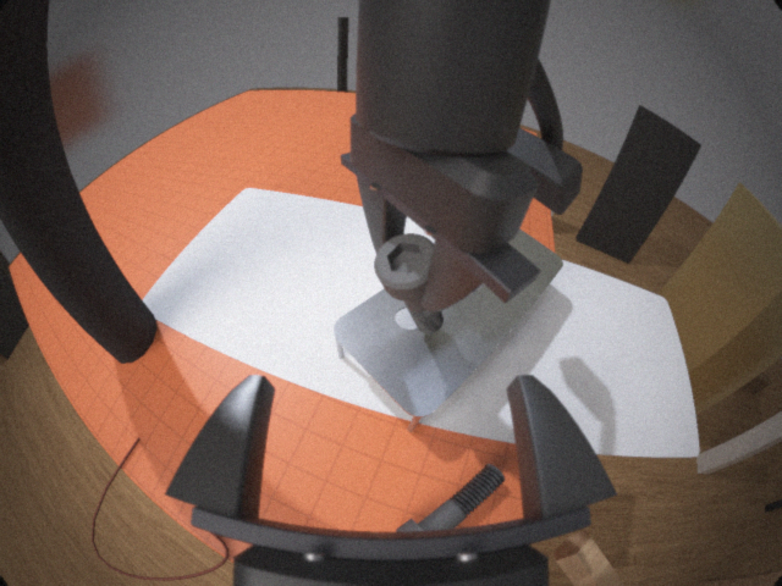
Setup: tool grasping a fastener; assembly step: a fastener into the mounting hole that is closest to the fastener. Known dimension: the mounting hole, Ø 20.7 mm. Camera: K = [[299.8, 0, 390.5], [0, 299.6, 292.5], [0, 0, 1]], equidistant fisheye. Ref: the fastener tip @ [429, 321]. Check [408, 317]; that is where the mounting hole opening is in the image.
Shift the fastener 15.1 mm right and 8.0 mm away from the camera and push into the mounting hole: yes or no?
No. That move goes the wrong way. Swing the fastener's rear end 15° right and 16° away from the camera, pivoting on its tip. Move the fastener 15.1 mm left and 8.0 mm away from the camera. Then slide it straight in.
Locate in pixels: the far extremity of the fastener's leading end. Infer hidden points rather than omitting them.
[431, 309]
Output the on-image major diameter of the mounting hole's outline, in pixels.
28 px
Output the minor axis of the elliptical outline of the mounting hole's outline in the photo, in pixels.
22 px
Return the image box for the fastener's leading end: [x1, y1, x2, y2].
[416, 309, 442, 333]
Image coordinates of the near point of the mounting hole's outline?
[405, 328]
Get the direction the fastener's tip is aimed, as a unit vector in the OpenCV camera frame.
[0.25, 0.44, 0.86]
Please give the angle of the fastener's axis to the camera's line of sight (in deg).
22°
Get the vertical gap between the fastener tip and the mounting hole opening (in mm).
13.6 mm
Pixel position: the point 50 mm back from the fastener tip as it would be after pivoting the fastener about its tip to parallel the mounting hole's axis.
[444, 272]
